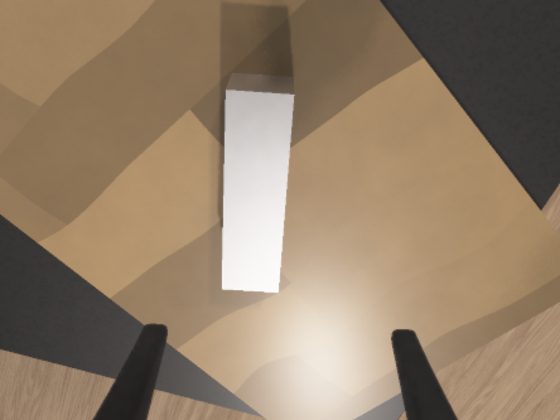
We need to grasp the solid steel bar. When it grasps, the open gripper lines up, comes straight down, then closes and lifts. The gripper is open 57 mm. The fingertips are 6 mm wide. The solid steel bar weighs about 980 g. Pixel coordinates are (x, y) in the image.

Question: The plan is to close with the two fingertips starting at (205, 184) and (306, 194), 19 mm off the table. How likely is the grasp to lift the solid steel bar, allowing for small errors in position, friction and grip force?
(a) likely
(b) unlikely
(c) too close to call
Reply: a
